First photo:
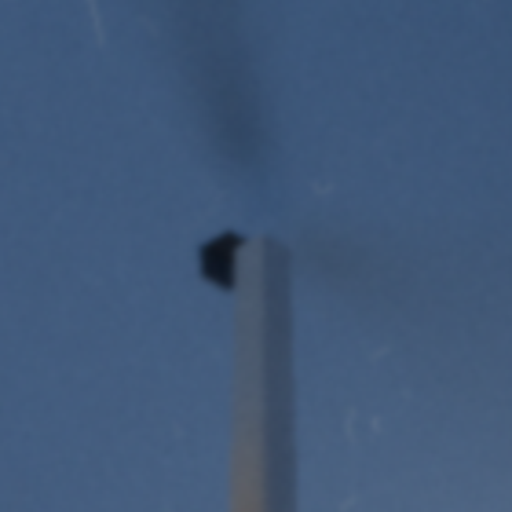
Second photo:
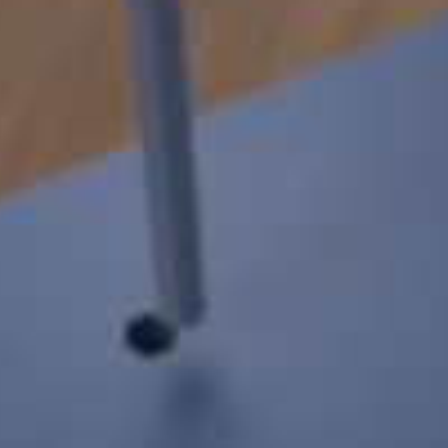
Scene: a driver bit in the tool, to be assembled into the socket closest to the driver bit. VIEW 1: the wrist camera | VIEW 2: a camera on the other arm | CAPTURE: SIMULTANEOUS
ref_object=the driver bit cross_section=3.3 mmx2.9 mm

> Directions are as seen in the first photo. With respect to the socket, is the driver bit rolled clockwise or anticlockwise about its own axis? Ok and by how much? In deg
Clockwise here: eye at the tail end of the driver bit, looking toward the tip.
0°

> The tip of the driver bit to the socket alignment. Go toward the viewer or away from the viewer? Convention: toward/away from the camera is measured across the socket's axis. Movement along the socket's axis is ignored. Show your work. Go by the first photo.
The first photo: tip at (263, 261), socket at (229, 261)
The second photo: tip at (183, 311), socket at (150, 334)
Let g be the gap along the axis, d the offset away from the first photo's camera, and s the offset to the right in the first photo
s ≈ 1.8 mm
In the first photo it looks -0.1 mm out along the axis: 0.39 g + 0.92 d - 0.02 s = -0.1
In the second photo it looks 1.2 mm out along the axis: 0.54 g - 0.28 d - 0.79 s = 1.2
Solving: g = 4.0 mm, d = -1.7 mm
=> away
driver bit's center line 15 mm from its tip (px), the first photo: (263, 381)
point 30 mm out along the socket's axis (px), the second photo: (115, 35)
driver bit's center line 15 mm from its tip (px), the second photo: (170, 171)
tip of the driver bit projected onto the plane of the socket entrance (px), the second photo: (186, 344)
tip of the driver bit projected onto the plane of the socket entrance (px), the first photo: (263, 232)

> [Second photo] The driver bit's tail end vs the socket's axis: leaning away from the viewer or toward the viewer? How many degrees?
0°
